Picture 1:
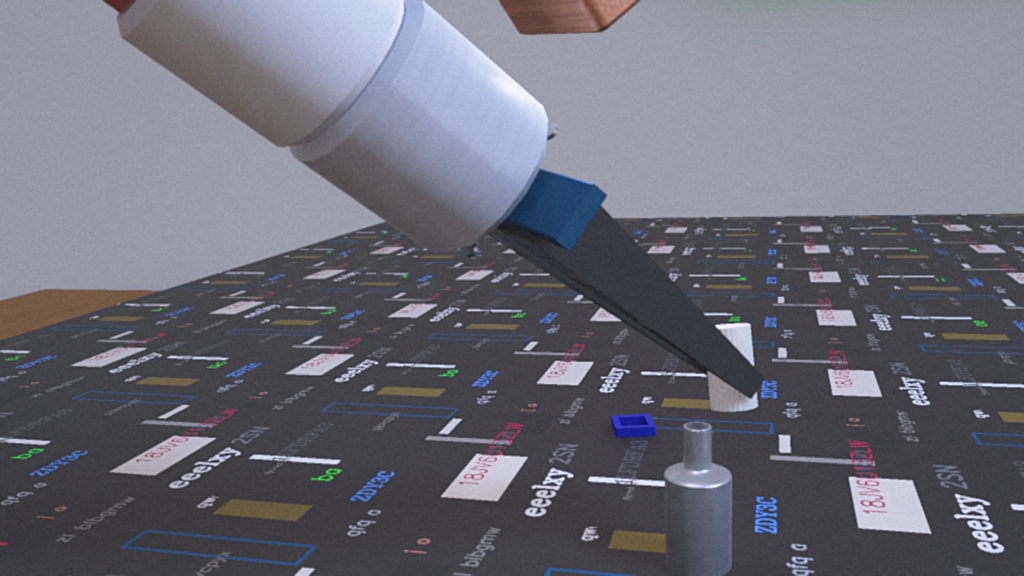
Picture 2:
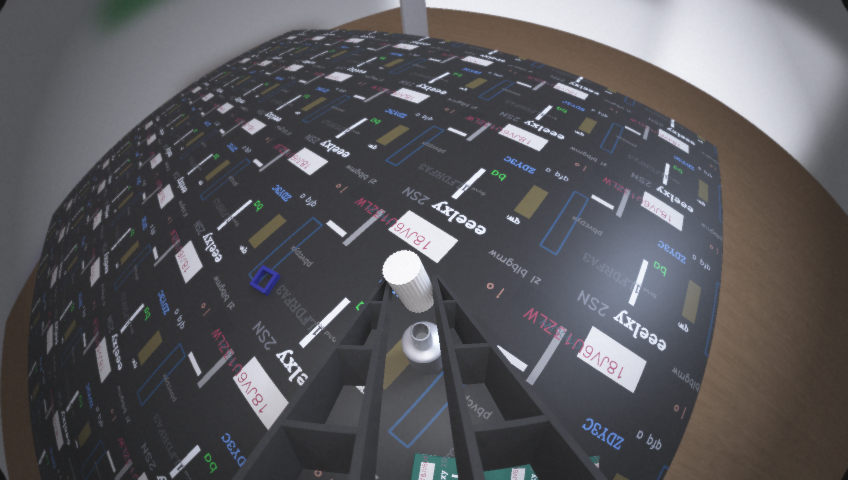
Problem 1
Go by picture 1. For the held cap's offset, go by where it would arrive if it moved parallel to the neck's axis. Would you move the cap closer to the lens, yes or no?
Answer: Yes
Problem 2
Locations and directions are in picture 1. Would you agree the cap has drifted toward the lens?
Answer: No
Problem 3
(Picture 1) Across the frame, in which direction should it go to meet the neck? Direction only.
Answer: left
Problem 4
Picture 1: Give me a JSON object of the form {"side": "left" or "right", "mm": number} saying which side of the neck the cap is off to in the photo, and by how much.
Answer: {"side": "right", "mm": 13}
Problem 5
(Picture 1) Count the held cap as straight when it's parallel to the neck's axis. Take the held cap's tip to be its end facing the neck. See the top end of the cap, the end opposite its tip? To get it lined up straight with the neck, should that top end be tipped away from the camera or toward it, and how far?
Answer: Toward the camera, 8.3 degrees.
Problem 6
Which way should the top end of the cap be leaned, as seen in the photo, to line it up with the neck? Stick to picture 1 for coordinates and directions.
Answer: Right
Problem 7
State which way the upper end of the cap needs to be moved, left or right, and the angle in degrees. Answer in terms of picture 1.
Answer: Right, 5.1 degrees
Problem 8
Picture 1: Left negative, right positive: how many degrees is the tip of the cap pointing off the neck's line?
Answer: 5.1°
